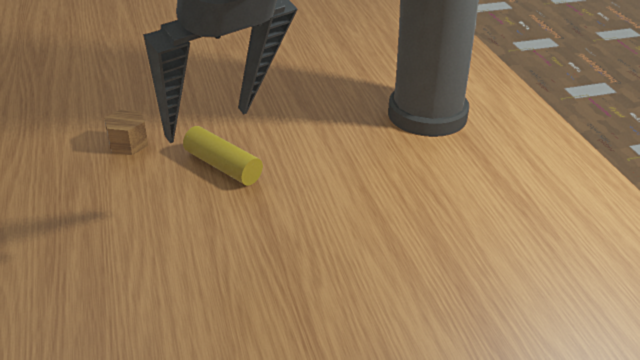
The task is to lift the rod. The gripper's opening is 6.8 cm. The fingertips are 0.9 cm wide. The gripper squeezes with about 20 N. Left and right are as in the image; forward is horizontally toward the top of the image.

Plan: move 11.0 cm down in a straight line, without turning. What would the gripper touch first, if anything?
The table
